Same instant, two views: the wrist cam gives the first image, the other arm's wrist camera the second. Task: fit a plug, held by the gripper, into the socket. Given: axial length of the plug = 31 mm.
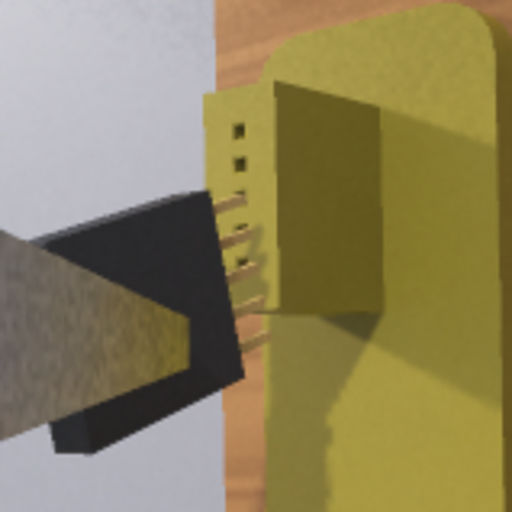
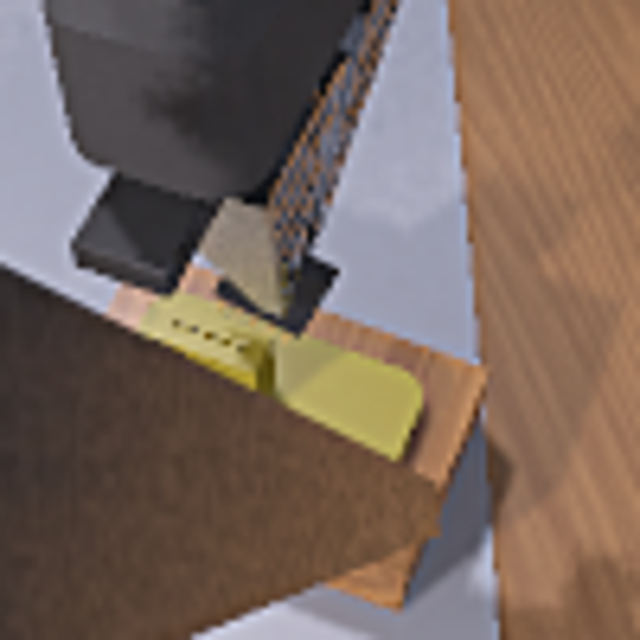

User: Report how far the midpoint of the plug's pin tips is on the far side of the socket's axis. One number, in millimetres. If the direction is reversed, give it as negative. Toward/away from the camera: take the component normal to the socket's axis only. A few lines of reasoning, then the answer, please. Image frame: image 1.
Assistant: Image 1: leading end at (255, 268), socket at (240, 198)
Image 2: leading end at (252, 323), socket at (209, 335)
Let g be the gap along the axis, d the offset away from image 1's camera, and s the offset downward in image 1
s ≈ 6.8 mm
In image 1 it looks -2.5 mm out along the axis: 0.6 g + 0.8 d - 0.03 s = -2.5
In image 2 it looks 1.3 mm out along the axis: 0.51 g - 0.66 d - 0.55 s = 1.3
Solving: g = 3.1 mm, d = -5.2 mm
=> -5.2
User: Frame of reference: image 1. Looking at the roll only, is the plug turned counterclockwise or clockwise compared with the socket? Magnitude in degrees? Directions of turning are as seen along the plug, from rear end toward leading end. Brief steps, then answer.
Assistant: Across its leading end, its midline runs from (241, 194) to (268, 340)
Matched to the socket, that would run from (241, 194) to (268, 340)
So it's rolled about 0°
=> 0°
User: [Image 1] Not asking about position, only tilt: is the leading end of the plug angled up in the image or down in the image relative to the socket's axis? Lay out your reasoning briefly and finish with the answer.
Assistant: Leading end at (255, 268)
10 mm back along its center line: (195, 292)
If it were straight, that would be at (193, 263)
The difference has a component of 28.4 px down in the image
At about 10.55 px/mm, that's 28.4 / 10.55 = 2.7 mm
Its rear end leans asin(2.7 / 10) = 16° that way, so its leading end points up in the image
=> up
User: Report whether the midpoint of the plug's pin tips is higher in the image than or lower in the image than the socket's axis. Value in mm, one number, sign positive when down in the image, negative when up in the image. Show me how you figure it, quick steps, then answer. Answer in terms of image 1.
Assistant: Leading end at (255, 268), socket at (240, 198)
Gap along the axis ≈ 3.2 mm
Pushed straight in, it lands at (273, 269)
Its miss has a component of 66.6 px down in the image
Scale that way ≈ 9.78 px/mm
Offset = 66.6 / 9.78 = 6.8 mm
=> 6.8
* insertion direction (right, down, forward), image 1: [0.67, -0.02, 0.74]
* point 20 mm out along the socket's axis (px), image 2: (203, 281)
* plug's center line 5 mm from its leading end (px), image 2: (258, 313)
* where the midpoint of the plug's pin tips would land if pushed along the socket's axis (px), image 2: (253, 331)
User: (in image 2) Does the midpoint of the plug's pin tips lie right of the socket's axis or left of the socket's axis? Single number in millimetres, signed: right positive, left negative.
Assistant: 8.6
